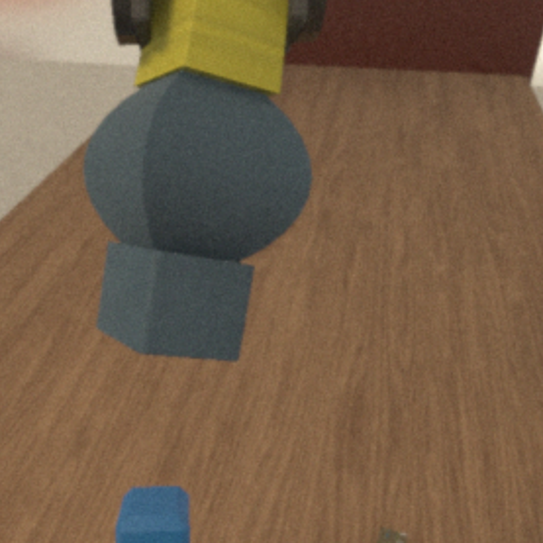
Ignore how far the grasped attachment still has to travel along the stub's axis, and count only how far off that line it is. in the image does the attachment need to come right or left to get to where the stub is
left
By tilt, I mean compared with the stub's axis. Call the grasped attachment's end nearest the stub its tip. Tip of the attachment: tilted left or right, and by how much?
Left by 10°
